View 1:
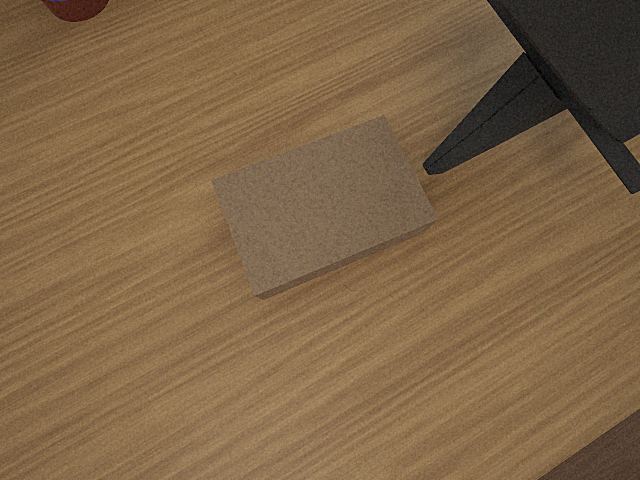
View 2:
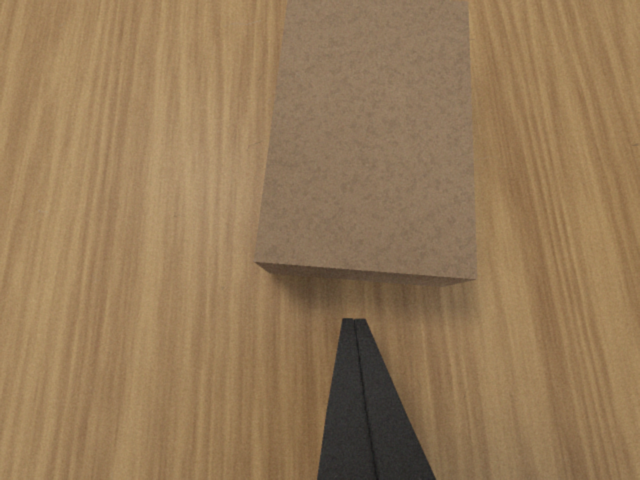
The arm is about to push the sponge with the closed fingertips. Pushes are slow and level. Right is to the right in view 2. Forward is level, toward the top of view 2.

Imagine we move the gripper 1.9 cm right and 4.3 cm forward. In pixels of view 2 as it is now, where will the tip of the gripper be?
[401, 208]

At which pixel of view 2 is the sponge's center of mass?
[366, 141]

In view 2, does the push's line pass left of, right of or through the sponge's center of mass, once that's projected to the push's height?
Right of it

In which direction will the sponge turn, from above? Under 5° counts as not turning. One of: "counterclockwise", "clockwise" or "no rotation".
counterclockwise

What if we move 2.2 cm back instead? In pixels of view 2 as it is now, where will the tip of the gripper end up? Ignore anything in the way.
[354, 408]

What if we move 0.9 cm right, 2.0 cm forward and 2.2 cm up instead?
[390, 264]

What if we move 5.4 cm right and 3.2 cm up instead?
[602, 345]
